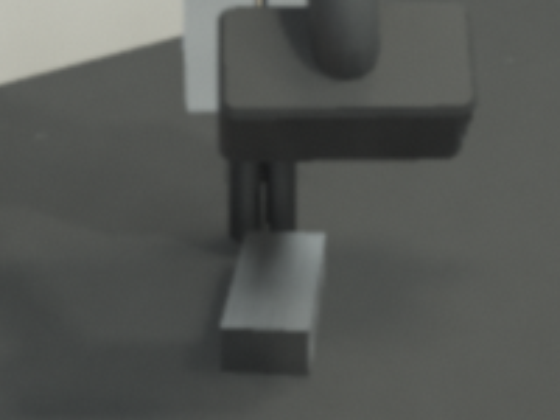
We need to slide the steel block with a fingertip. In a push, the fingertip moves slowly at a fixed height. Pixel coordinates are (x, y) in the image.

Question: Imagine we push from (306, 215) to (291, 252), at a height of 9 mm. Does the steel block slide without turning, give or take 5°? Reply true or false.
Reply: true
